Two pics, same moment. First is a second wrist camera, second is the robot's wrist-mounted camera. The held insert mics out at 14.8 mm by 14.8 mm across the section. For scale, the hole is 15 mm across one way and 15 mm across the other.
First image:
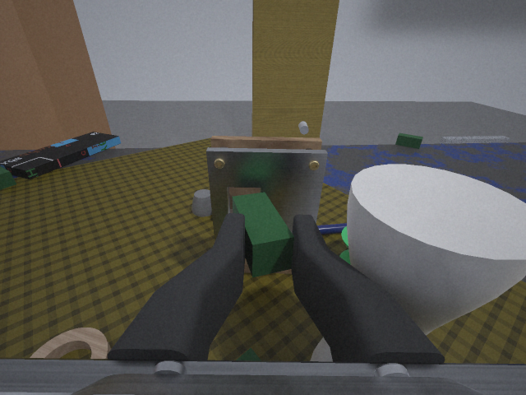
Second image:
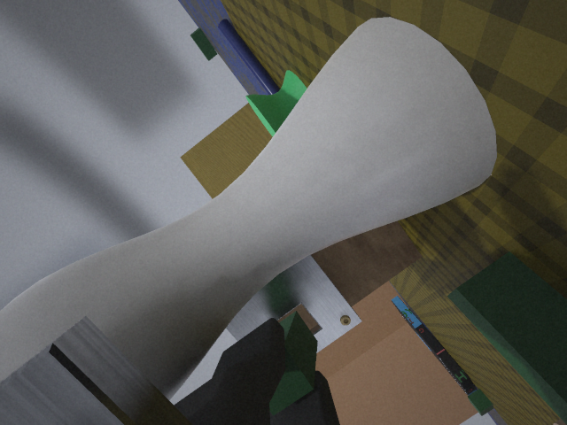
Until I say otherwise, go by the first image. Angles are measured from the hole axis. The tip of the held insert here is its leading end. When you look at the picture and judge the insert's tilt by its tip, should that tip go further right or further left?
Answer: The tip should go further right.

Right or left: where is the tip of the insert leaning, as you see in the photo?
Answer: left

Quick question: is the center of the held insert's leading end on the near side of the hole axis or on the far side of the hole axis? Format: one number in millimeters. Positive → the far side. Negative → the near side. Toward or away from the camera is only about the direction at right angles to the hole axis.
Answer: -1.9

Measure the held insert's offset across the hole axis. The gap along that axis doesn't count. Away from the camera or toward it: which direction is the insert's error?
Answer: Toward the camera.

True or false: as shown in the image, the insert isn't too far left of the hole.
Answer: True

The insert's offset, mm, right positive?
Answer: 2.5 mm

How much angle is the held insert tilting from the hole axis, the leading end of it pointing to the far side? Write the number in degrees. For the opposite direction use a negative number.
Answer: 3

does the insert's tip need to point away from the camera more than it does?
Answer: no

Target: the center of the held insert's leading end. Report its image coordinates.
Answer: [248, 208]

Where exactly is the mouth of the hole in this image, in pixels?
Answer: [244, 201]

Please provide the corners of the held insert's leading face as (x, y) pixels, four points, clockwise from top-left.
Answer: [232, 196], [264, 192], [263, 219], [233, 224]

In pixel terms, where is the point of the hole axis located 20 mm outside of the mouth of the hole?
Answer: [241, 227]

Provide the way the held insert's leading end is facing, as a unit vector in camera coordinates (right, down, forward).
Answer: [-0.29, -0.47, 0.83]

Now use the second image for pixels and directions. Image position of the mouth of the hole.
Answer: [297, 326]

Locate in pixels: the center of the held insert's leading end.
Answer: [292, 335]

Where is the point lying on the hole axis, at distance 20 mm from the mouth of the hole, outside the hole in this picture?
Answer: [303, 357]

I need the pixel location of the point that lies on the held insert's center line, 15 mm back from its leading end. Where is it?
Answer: [287, 352]

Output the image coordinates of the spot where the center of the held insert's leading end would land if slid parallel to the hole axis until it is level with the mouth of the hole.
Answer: [291, 324]

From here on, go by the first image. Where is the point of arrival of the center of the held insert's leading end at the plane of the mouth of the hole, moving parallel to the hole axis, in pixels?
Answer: [249, 198]

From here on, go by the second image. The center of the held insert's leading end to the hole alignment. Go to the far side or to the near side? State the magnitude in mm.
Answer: Far side, 1.4 mm

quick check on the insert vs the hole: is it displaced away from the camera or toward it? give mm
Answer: toward the camera, 1.4 mm

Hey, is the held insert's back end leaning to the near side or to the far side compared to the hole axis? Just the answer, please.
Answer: Near side

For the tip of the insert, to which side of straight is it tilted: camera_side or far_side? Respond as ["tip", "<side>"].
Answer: ["tip", "far_side"]
